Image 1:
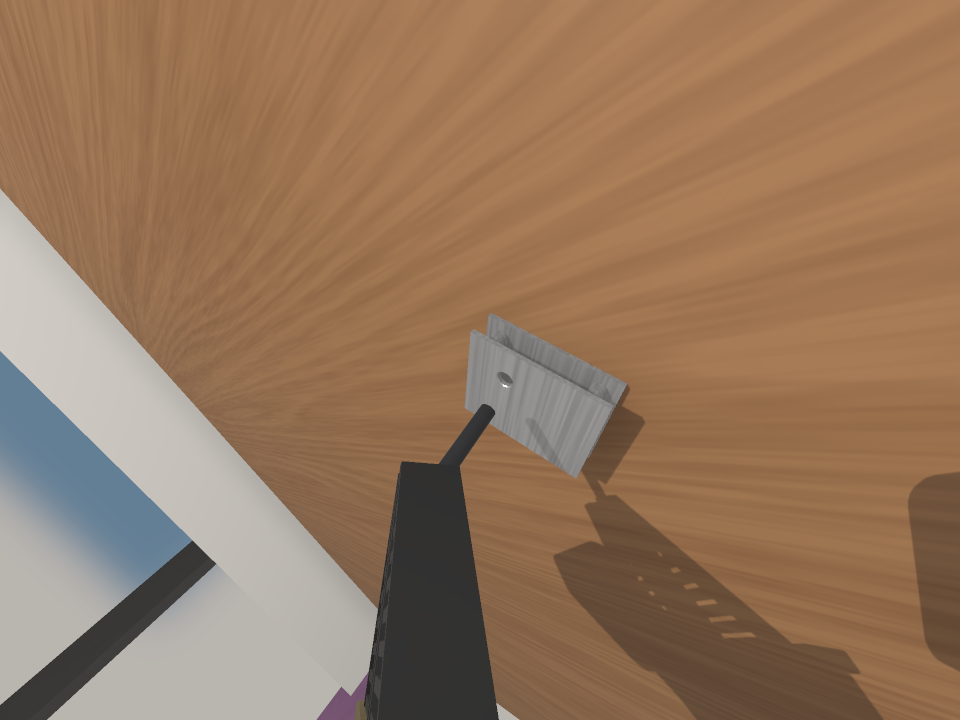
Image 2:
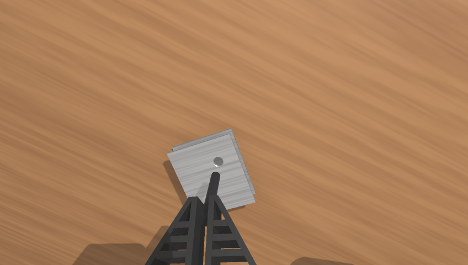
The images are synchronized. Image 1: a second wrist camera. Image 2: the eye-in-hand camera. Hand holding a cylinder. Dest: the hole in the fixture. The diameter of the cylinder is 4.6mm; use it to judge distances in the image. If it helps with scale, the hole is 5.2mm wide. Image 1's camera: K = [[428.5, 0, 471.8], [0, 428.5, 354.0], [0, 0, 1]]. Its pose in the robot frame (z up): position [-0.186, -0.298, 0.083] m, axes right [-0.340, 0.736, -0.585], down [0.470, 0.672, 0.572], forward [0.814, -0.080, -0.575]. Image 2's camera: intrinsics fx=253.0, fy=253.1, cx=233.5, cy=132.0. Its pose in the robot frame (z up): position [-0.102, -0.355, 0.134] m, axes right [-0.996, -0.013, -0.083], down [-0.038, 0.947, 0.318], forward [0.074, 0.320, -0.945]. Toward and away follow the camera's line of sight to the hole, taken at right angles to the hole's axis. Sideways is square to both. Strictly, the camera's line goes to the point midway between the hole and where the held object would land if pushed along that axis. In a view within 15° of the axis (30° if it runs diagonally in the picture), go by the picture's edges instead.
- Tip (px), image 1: [487, 410]
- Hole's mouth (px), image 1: [504, 379]
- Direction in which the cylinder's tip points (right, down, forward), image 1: [0.51, -0.61, 0.60]
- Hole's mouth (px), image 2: [218, 161]
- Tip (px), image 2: [215, 175]
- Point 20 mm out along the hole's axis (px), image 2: [212, 180]
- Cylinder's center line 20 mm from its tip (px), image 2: [210, 201]
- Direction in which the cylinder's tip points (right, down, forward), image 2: [0.05, -0.40, 0.92]
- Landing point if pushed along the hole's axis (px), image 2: [219, 165]
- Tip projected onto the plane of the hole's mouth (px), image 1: [510, 384]

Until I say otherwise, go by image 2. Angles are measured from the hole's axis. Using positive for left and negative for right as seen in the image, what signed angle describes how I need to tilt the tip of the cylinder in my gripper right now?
-3°

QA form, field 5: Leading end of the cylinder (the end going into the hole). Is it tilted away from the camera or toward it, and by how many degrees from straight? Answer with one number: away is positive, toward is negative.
-4°

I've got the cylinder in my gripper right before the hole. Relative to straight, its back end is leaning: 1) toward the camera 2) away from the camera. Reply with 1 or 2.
2
